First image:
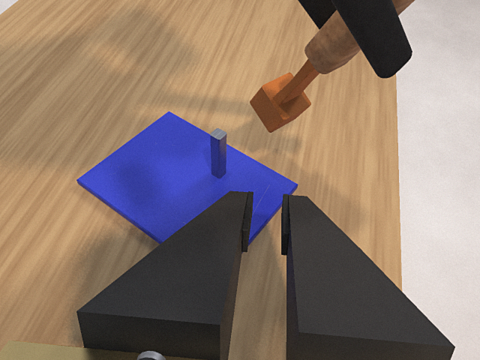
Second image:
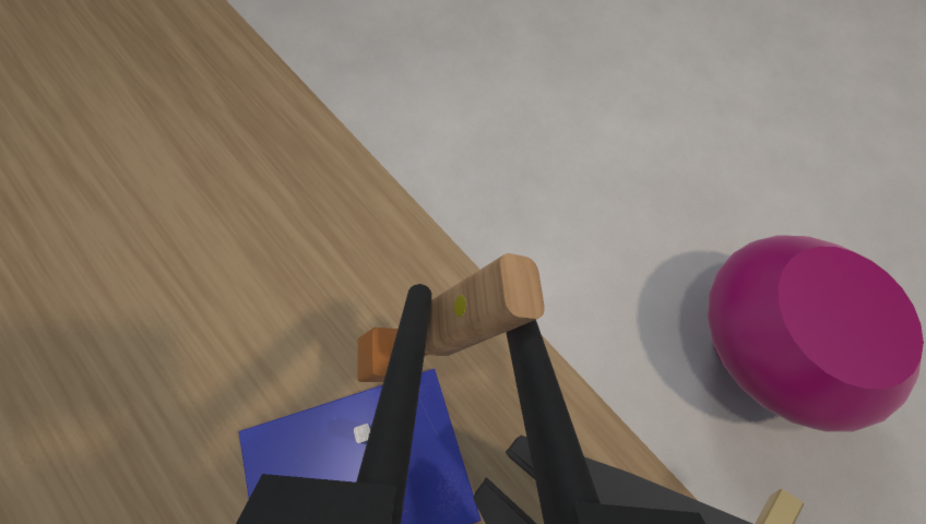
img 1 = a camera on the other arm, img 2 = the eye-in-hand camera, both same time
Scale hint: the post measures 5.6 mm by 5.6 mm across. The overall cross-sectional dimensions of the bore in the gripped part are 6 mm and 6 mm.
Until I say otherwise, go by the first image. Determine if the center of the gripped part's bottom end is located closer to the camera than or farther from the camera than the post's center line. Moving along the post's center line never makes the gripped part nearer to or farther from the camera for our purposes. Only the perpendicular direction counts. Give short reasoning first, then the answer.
Leading end at [272, 110], post at [218, 133]
Gap along the axis ≈ 4.5 mm
Pushed straight on, it lands at [271, 118]
Its miss has a component of 19.2 px farther from the camera
Scale that way ≈ 1.58 px/mm
Offset = 19.2 / 1.58 = 12.2 mm
Answer: Farther
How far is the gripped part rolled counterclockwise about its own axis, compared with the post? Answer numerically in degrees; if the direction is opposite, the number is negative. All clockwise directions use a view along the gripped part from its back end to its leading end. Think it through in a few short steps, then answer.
Across its leading end, its midline runs from [262, 94] to [283, 126]
Matched to the post, that would run from [259, 96] to [286, 123]
So it's rolled about 14° clockwise
Answer: -14
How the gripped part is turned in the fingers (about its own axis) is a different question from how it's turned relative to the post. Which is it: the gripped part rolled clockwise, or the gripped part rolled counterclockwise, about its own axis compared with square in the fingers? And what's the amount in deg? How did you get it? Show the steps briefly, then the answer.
Across its leading end, its midline runs from [262, 94] to [283, 126]
Square in the fingers, that would run from [265, 93] to [280, 127]
So it's rolled about 11° counterclockwise
Answer: 11° counterclockwise
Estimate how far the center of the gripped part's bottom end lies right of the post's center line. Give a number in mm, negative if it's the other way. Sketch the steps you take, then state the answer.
Leading end at [272, 110], post at [218, 133]
Gap along the axis ≈ 4.5 mm
Pushed straight on, it lands at [271, 118]
Its miss has a component of 52.3 px right
Scale that way ≈ 2.31 px/mm
Offset = 52.3 / 2.31 = 22.6 mm
Answer: +22.6
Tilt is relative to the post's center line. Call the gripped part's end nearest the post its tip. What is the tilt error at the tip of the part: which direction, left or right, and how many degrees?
Left, 19°
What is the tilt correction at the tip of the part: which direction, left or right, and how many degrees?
Right, 19°
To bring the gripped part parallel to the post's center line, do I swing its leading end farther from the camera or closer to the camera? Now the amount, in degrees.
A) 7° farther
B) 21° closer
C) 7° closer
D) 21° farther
B
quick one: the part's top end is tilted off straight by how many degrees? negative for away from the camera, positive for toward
+21°
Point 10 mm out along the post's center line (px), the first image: [218, 115]
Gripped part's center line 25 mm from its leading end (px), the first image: [300, 81]
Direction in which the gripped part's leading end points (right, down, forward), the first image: [-0.34, 0.28, 0.90]
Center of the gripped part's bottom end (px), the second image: [378, 359]
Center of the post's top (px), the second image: [362, 433]
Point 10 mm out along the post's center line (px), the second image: [359, 432]
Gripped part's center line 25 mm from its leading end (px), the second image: [409, 343]
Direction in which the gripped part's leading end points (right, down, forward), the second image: [-0.54, 0.37, 0.75]
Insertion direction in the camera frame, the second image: [-0.08, 0.38, 0.92]
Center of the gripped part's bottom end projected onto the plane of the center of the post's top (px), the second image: [379, 361]
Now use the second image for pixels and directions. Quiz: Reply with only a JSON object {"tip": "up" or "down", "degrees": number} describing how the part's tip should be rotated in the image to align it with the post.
{"tip": "up", "degrees": 3}
